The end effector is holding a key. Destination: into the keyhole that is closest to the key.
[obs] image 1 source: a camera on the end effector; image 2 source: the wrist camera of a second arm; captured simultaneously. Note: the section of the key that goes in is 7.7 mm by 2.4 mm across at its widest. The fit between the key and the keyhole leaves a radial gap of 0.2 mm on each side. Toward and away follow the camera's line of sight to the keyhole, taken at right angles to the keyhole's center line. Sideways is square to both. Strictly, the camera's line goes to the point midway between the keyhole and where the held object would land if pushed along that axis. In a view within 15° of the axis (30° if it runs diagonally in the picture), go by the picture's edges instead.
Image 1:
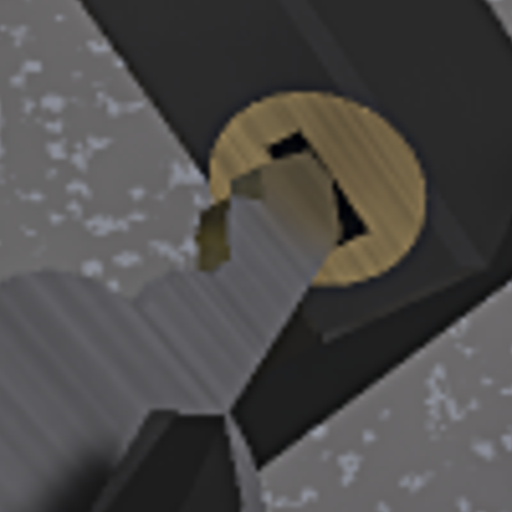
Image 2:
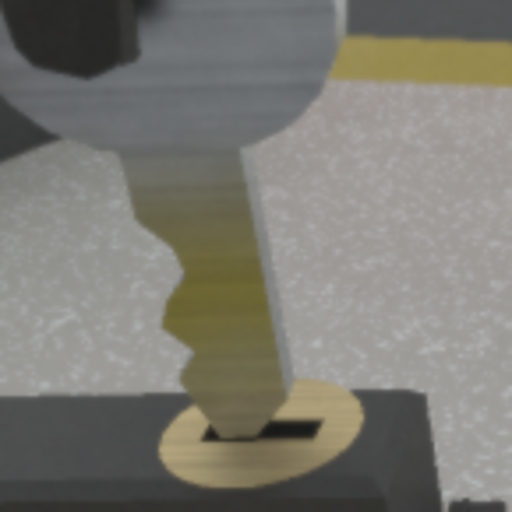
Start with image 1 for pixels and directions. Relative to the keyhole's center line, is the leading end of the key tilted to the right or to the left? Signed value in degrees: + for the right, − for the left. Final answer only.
1

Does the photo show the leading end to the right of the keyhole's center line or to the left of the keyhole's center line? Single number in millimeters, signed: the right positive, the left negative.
-1.2

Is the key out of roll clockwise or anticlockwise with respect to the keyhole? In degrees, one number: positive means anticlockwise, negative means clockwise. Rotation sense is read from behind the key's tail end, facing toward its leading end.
3

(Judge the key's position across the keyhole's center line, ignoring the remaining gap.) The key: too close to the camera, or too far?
Too close

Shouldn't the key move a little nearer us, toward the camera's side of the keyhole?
No

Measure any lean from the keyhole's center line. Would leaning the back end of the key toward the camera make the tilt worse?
No
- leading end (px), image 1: (305, 172)
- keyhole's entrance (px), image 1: (318, 189)
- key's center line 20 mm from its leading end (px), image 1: (183, 347)
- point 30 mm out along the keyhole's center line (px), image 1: (149, 448)
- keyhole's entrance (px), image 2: (262, 430)
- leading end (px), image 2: (241, 426)
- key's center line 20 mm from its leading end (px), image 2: (190, 176)
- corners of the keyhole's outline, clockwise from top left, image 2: (211, 420), (325, 419), (314, 440), (199, 442)
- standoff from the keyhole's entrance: 0.3 mm
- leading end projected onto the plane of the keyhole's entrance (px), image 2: (242, 429)
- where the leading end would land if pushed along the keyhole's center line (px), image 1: (307, 170)

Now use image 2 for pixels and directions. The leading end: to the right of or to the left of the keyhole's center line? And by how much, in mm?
1.3 mm left

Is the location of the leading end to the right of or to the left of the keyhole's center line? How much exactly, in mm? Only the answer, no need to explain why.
1.3 mm left

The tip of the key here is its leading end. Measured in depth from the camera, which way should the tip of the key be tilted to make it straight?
Toward the camera
